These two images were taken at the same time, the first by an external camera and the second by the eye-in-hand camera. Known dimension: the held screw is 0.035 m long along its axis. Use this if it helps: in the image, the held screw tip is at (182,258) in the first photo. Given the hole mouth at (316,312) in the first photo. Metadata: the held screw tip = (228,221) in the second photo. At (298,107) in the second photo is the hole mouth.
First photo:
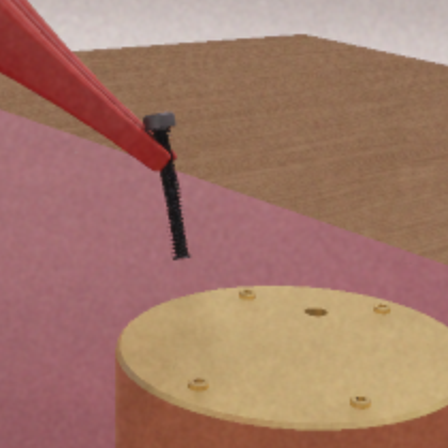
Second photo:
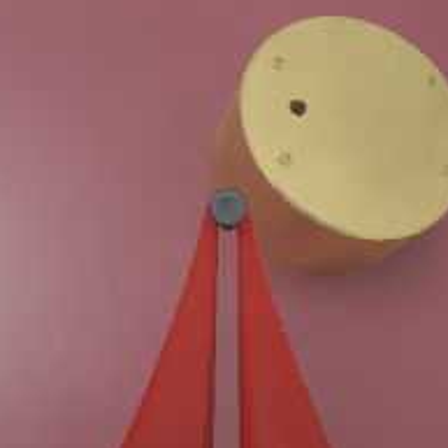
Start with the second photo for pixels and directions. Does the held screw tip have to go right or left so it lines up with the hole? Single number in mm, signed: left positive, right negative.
-21.1
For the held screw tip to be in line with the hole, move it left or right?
Right
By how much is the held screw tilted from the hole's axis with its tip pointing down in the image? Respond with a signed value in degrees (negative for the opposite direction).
-14
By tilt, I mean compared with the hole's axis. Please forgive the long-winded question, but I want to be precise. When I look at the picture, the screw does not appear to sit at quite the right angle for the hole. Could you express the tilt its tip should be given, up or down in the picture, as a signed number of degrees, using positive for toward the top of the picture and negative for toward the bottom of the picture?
-14°
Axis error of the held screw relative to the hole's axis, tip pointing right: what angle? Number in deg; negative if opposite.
+12
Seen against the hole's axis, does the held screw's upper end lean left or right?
Left
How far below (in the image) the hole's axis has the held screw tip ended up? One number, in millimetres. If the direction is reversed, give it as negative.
+36.5
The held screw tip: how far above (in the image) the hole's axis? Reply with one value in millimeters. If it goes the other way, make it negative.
-36.5
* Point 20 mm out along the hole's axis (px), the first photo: (321,227)
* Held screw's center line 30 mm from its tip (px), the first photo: (161,135)
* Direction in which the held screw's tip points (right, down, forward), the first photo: [0.15, 0.98, 0.12]
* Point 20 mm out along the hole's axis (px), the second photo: (321,70)
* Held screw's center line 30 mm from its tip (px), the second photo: (228,209)
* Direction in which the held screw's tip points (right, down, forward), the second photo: [0.01, 0.20, 0.98]
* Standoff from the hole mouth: 1.8 mm
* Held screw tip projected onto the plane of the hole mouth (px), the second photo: (226,223)
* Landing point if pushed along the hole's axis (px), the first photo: (182,265)
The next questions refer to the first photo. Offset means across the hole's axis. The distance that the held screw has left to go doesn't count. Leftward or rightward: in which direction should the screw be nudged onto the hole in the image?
Rightward
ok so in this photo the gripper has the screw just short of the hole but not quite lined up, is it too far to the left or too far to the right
too far to the left
